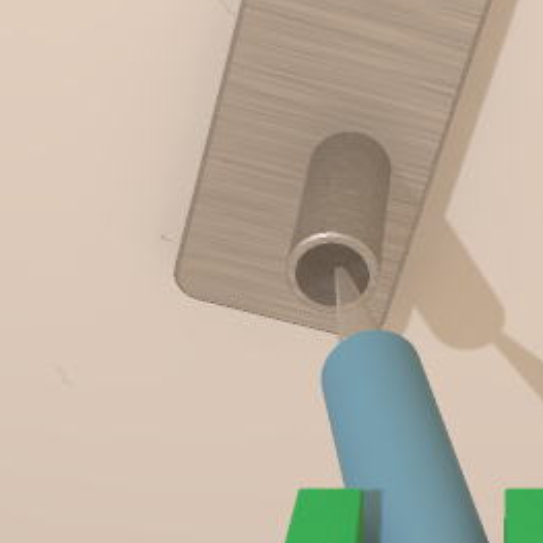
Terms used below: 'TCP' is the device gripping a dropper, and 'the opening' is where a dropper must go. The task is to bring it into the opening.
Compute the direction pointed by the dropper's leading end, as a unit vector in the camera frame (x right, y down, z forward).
[-0.22, -0.30, 0.93]
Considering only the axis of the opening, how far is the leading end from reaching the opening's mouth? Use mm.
0.3 mm
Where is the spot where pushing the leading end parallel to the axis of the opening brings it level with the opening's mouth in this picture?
(340, 269)
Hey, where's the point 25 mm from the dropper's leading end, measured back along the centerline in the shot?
(369, 368)
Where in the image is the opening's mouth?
(332, 275)
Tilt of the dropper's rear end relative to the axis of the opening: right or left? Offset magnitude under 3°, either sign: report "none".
Right
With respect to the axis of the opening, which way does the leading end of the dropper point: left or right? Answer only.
Left
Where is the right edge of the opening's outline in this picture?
(369, 280)
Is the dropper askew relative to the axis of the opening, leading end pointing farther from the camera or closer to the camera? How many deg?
7.9° farther
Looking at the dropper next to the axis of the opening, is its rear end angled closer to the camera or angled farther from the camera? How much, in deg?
7.9° closer
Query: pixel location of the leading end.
(340, 271)
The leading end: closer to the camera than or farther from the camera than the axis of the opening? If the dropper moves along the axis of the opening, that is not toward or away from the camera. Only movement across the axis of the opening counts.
Closer
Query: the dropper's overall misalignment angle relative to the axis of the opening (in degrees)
13.9
